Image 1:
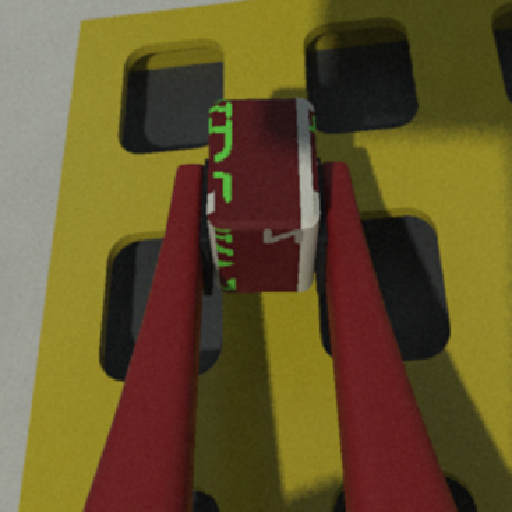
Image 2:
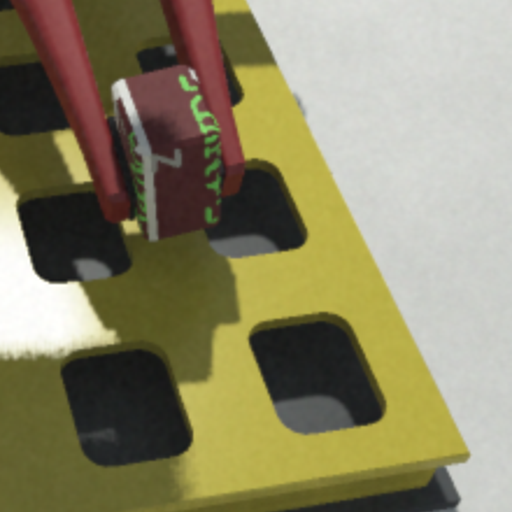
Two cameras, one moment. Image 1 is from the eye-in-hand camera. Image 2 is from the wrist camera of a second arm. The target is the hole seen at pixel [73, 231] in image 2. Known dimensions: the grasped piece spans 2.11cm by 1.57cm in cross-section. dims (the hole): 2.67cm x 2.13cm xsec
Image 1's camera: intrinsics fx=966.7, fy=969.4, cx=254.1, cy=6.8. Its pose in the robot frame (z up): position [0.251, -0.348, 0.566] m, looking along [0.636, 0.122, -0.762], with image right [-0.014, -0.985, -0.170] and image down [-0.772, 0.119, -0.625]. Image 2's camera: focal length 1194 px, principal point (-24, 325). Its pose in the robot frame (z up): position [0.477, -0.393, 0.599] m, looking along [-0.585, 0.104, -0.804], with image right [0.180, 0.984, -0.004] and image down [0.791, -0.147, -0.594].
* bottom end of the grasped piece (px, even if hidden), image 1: (263, 232)
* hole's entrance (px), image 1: (379, 282)
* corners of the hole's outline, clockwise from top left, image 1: (313, 216), (433, 204), (455, 357), (321, 367)
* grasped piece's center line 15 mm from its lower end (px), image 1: (263, 190)
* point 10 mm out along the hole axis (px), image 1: (375, 257)
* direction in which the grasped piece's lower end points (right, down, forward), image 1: [0.01, 0.60, 0.80]
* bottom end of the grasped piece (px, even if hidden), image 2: (169, 198)
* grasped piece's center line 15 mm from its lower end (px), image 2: (166, 145)
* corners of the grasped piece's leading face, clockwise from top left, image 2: (124, 174), (189, 158), (217, 225), (148, 241)
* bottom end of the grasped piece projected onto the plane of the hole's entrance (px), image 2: (162, 237)
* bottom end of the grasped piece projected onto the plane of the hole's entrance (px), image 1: (274, 262)
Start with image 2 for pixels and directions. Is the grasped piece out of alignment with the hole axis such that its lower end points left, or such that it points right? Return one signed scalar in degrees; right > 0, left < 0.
9
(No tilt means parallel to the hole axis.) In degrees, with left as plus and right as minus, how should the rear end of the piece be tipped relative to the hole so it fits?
-9°
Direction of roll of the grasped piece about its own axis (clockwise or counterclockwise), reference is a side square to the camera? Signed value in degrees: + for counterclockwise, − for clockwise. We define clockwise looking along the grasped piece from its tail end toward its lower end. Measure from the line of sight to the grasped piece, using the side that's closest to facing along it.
13
